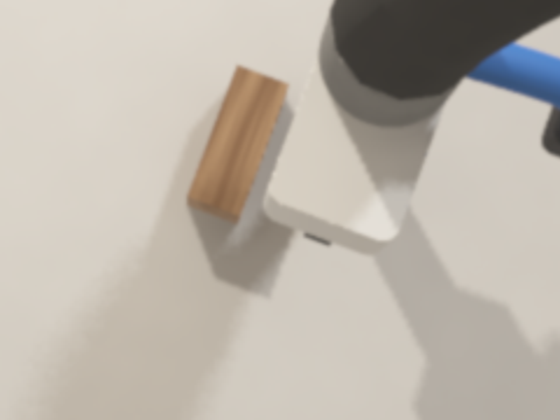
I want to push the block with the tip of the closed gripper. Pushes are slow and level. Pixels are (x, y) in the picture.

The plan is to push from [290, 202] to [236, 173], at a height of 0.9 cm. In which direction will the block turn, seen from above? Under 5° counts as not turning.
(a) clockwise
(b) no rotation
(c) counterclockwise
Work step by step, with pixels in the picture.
In the picture, it goes mostly left.
The center of mass is at [237, 145].
The push's line passes below the center of mass.
Pushing left, below the center of mass, turns it clockwise.
Answer: a
